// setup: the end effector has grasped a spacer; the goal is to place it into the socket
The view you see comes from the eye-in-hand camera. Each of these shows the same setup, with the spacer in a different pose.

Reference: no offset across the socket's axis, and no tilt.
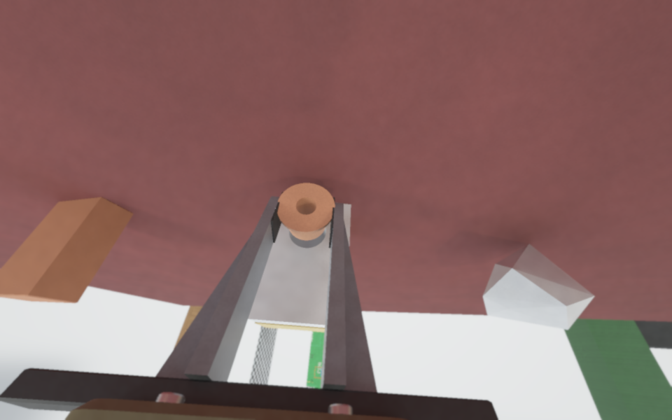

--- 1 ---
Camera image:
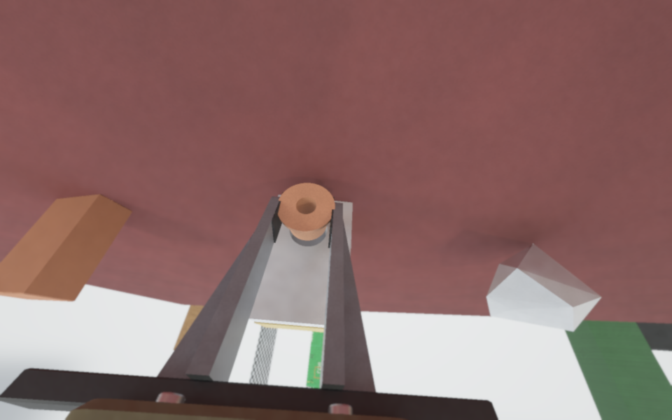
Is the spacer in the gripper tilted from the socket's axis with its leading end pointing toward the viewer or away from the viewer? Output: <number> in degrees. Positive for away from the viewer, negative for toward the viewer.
-1.3
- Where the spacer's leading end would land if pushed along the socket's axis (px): (308, 228)

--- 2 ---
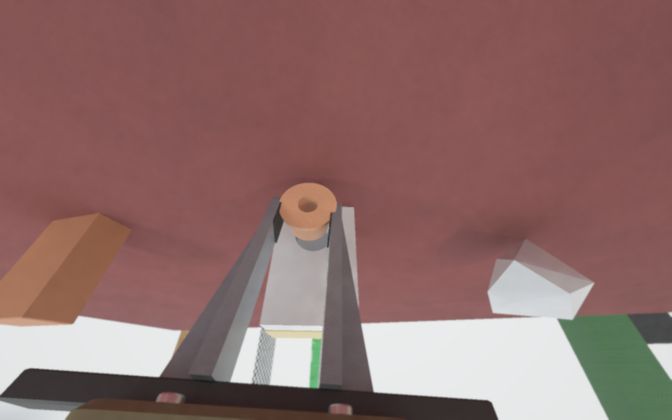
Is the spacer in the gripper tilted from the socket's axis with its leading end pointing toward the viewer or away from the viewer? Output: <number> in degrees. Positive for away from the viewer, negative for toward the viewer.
-1.3
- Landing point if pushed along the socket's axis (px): (310, 234)

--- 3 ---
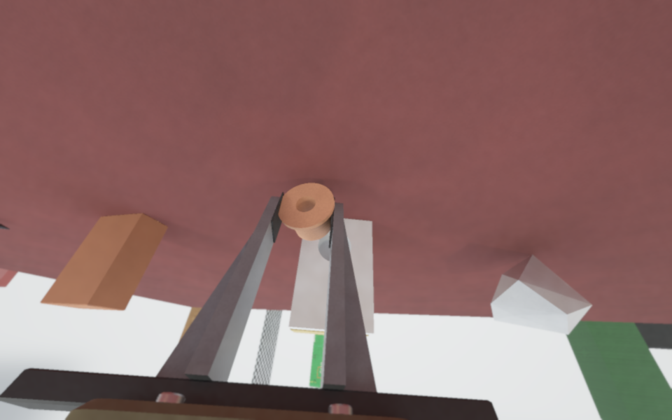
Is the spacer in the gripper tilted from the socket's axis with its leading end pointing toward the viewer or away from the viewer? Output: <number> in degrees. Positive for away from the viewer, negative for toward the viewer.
-5.6
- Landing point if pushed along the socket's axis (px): (313, 243)

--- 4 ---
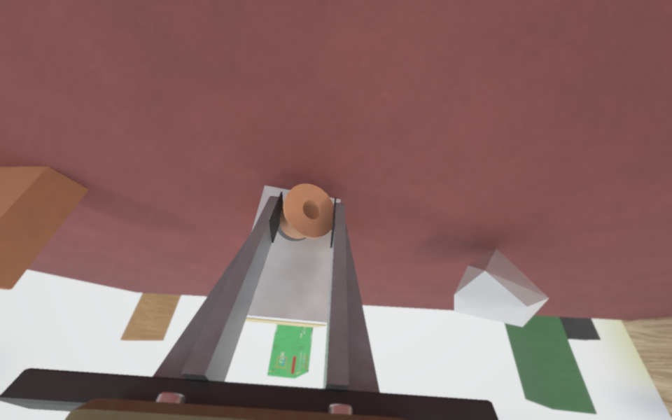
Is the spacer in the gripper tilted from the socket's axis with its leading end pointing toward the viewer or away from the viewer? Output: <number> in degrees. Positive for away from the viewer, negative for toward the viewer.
4.0
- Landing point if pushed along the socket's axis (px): (295, 223)

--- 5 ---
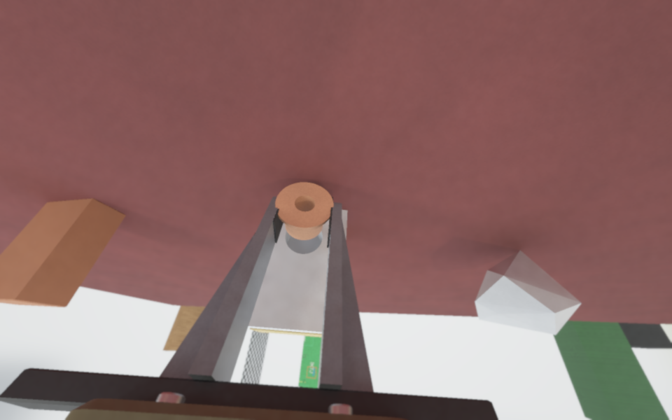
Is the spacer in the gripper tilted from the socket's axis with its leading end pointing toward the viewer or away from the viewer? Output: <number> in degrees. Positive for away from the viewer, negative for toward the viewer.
-5.6
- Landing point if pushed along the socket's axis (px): (304, 233)

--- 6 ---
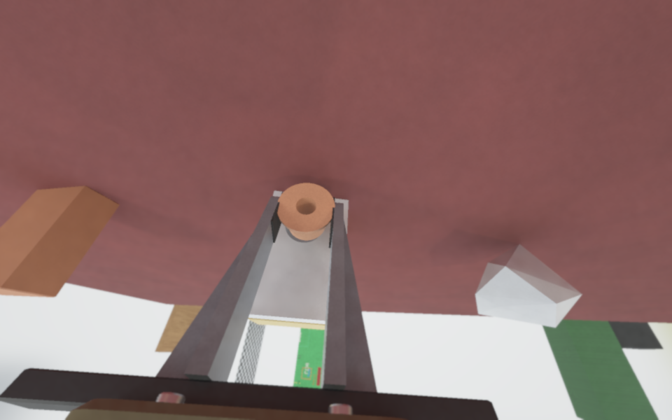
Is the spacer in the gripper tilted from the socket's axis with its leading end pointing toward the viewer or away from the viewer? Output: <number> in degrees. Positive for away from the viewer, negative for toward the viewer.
0.1
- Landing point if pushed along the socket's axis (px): (307, 227)
